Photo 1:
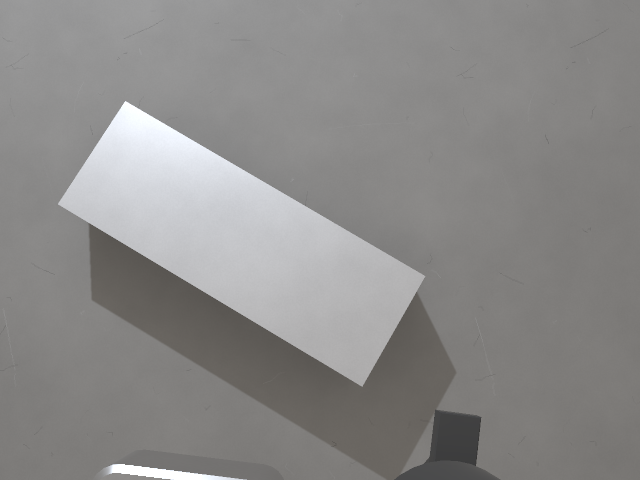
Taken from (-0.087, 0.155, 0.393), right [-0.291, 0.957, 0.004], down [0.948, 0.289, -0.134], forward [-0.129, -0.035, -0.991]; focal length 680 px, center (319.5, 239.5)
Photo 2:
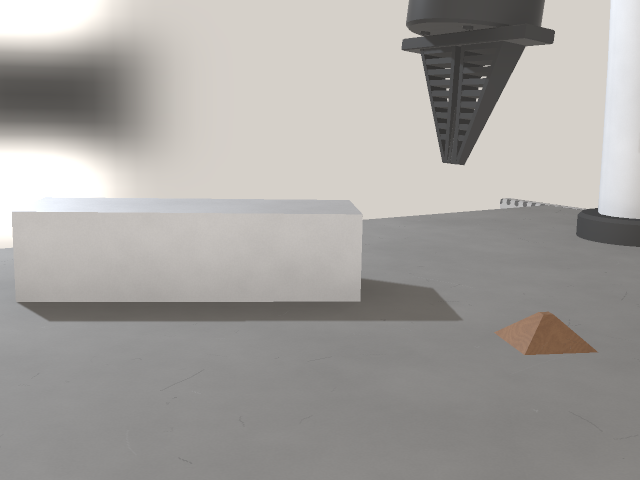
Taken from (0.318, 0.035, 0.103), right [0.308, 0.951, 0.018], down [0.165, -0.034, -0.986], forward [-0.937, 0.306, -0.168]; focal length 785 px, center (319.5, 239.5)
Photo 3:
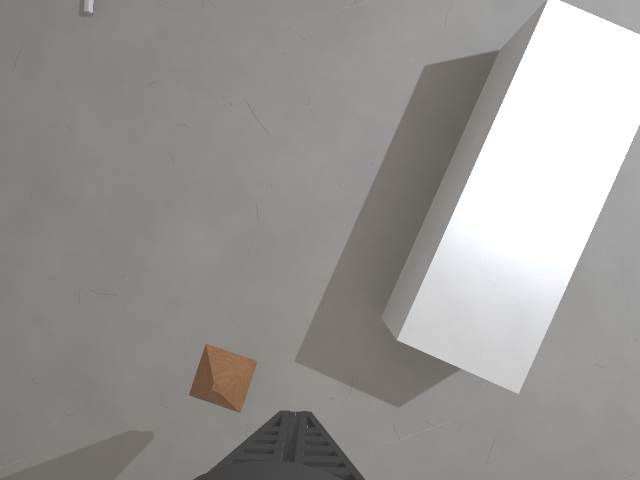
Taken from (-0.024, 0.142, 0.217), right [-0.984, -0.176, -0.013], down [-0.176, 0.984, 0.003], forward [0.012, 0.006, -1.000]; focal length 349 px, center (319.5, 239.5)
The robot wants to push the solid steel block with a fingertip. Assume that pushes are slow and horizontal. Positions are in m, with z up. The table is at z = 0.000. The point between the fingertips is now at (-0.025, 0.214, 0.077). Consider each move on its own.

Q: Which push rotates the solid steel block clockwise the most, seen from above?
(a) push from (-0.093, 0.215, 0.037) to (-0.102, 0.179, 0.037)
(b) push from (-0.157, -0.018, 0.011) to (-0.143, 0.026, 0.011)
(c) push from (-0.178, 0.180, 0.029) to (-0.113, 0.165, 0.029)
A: (c)
